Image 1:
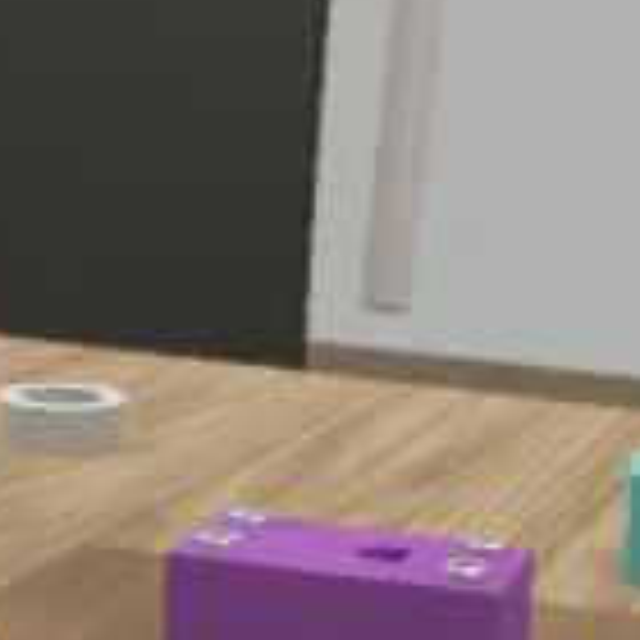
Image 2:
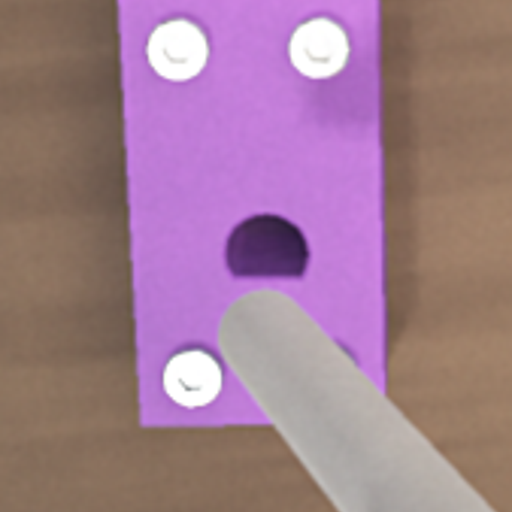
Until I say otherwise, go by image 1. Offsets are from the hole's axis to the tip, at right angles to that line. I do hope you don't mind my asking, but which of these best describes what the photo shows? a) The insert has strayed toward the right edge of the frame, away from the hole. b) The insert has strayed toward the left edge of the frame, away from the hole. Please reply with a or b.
b
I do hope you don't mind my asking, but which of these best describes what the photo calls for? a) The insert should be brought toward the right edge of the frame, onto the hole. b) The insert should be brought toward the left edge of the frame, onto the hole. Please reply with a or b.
a
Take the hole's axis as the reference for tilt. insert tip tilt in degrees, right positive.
-2
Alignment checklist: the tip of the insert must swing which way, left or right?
right
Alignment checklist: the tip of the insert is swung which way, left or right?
left
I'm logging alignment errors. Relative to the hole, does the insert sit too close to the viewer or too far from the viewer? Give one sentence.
It sits too far from the viewer.
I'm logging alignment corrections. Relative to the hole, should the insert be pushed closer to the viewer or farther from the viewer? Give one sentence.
It should be pushed closer to the viewer.
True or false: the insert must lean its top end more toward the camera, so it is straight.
True
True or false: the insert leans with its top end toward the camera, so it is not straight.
False
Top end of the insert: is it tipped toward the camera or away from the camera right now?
away
